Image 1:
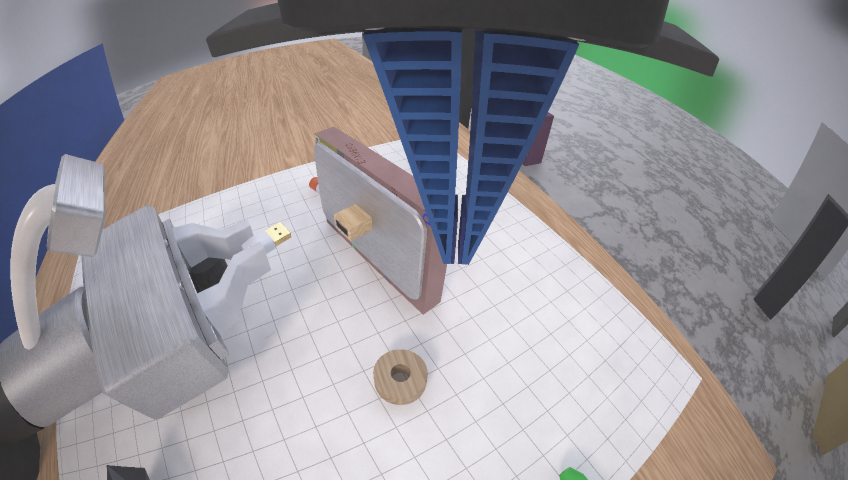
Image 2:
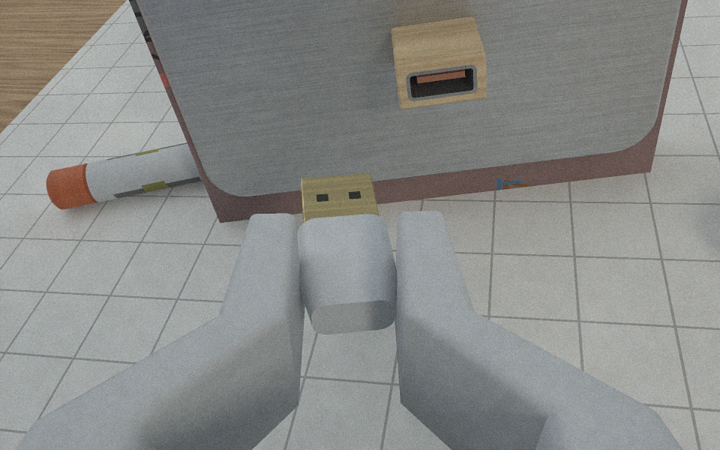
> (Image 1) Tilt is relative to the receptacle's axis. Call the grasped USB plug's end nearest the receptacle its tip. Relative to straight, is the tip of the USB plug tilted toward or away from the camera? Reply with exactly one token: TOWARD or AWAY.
AWAY
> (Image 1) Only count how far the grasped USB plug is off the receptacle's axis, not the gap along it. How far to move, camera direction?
15 mm toward the camera.
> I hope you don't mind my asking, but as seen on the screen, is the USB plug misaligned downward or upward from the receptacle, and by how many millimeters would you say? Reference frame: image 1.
Upward, 14 mm
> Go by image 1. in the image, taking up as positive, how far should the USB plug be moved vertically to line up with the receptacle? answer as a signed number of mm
-14 mm
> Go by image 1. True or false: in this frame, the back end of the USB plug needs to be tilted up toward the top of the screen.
True
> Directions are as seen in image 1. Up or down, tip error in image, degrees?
Up 4°
